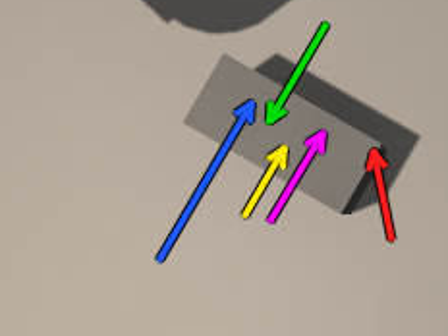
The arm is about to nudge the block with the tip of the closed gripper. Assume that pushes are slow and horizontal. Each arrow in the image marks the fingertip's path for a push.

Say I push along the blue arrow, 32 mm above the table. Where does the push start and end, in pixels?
From (159, 259) to (251, 103)

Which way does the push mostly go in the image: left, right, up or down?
up

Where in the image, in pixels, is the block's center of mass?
(291, 138)

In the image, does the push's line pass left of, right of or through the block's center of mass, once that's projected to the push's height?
Left of it

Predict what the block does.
It slides, and turns clockwise by about 40° (seen from above).
